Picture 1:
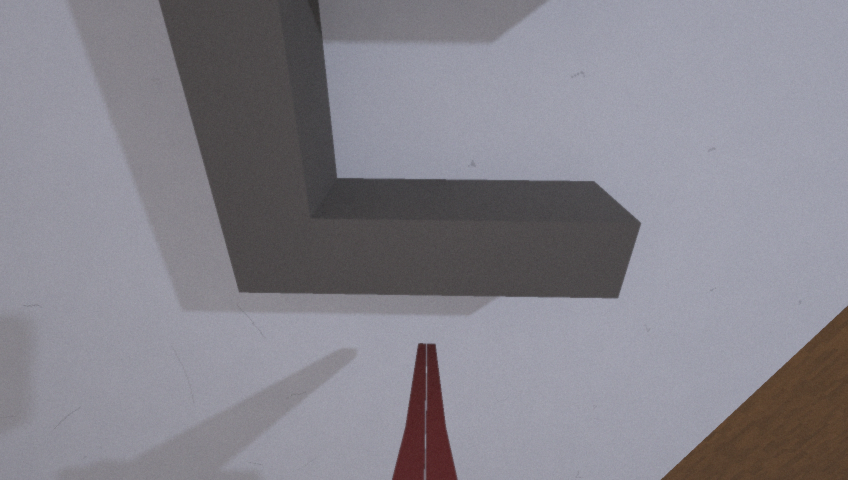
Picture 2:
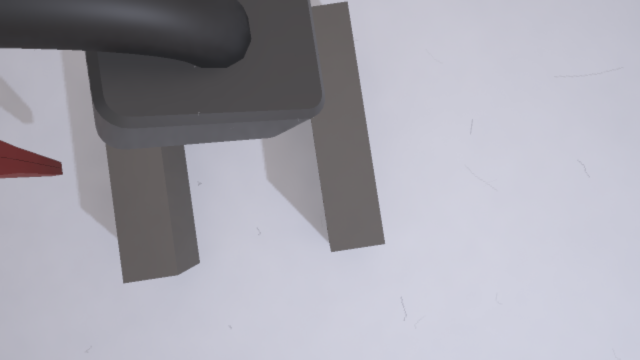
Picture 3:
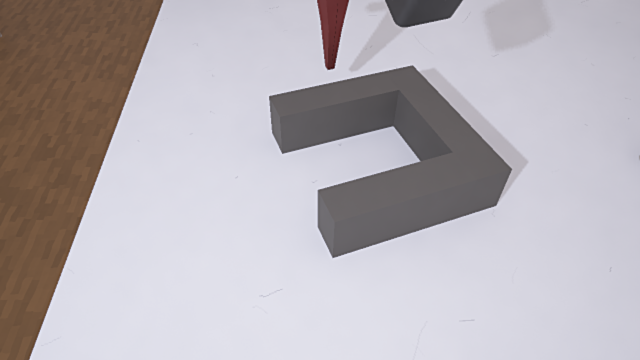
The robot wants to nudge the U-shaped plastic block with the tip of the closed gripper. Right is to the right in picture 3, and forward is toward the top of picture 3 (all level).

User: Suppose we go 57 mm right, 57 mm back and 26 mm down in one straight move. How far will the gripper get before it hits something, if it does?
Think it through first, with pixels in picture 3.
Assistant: Path of the gripper's tip: (329, 68) to (407, 143)
Height above the table: 27 mm to 0 mm
After 27 mm, a finger hits the U-shaped plastic block at (352, 78).
Answer: About 27 mm
